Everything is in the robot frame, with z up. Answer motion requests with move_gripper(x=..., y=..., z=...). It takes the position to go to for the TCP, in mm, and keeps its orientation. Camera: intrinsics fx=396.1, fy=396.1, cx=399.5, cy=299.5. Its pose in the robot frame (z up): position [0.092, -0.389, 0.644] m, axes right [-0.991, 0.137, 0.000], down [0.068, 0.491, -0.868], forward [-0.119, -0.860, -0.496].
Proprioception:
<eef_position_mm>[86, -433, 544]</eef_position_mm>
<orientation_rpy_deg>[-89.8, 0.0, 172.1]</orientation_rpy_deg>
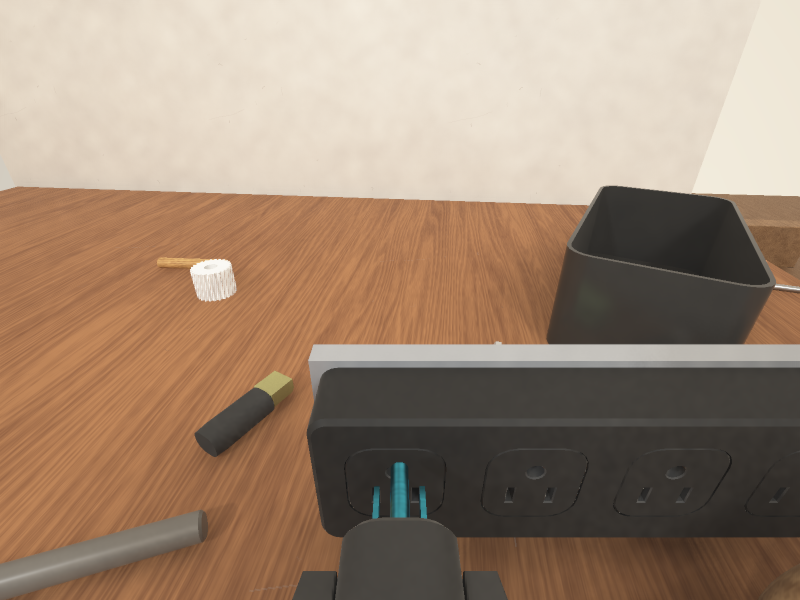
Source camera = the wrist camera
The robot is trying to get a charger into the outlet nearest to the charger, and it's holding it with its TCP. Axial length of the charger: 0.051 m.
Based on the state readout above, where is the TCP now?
[86, -433, 544]

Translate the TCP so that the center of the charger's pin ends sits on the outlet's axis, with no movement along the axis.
move_gripper(x=87, y=-433, z=531)

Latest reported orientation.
[-89.8, 0.0, 172.1]
